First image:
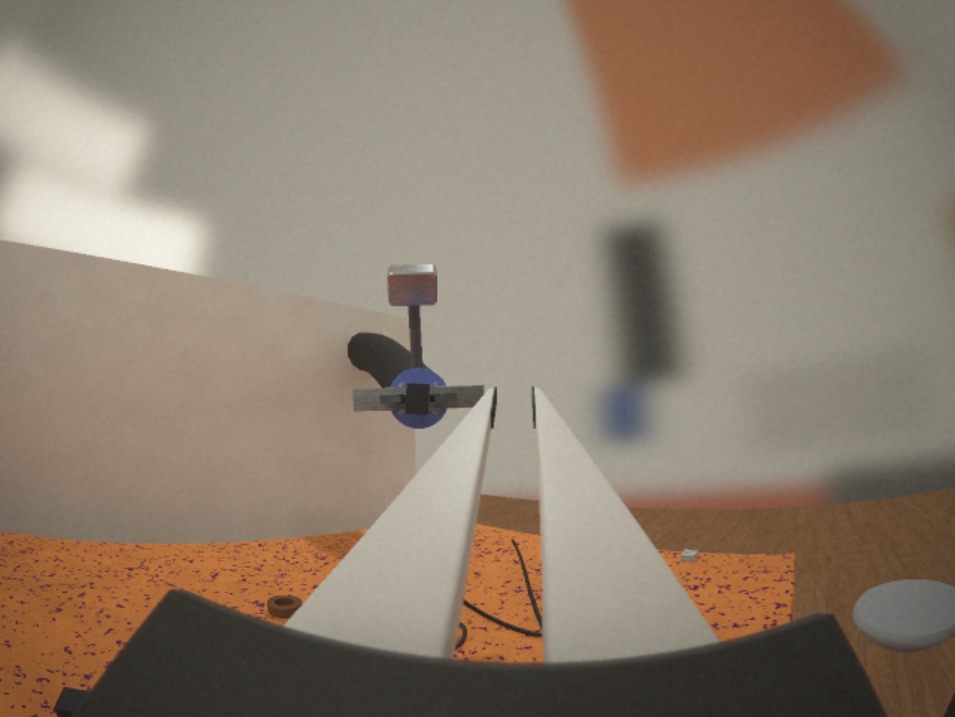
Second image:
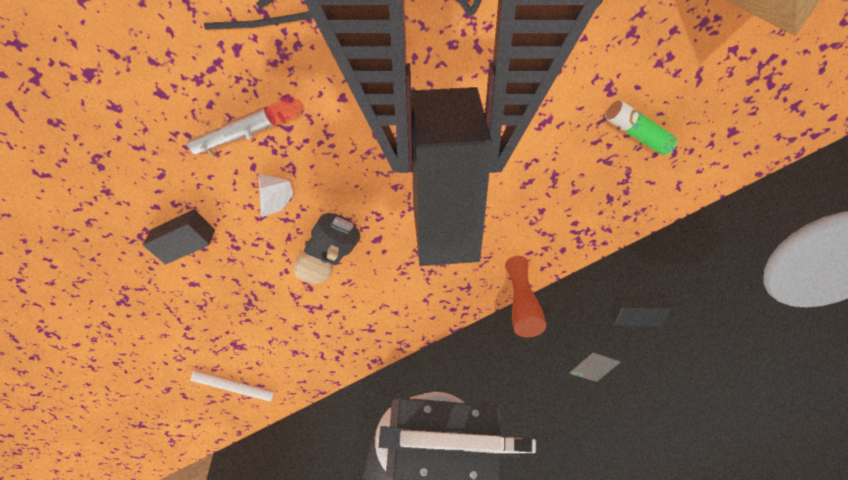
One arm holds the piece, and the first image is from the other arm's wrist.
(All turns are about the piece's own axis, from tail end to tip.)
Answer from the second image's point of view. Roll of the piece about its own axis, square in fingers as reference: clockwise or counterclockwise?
Counterclockwise

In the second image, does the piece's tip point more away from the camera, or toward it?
Away
